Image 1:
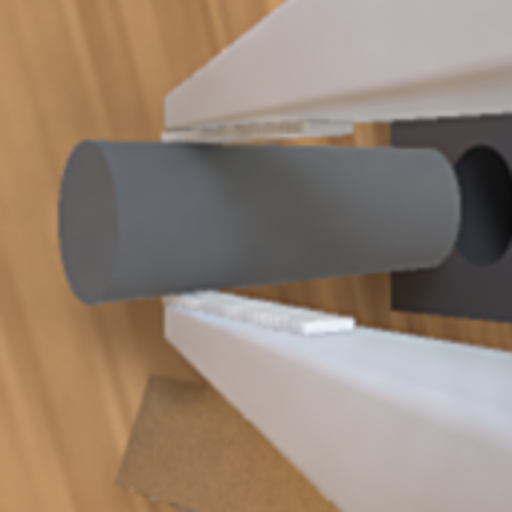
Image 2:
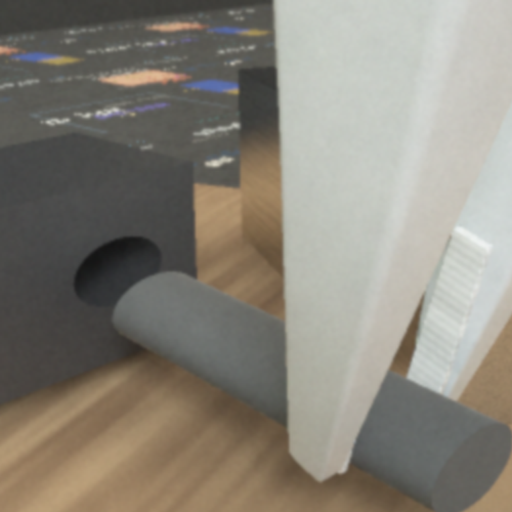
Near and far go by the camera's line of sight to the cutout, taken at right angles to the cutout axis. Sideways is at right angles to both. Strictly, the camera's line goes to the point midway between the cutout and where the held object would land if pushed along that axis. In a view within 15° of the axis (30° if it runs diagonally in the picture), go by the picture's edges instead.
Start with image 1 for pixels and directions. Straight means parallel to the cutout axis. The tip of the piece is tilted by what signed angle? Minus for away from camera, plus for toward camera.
+4°

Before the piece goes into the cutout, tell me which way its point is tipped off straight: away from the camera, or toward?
Toward

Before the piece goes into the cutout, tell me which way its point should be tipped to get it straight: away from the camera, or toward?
Away

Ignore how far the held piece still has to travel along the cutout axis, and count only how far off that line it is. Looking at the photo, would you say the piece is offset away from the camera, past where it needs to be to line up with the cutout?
Yes

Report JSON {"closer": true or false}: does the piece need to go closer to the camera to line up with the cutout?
{"closer": true}

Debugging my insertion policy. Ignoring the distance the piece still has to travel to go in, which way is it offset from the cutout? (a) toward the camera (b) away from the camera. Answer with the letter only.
b
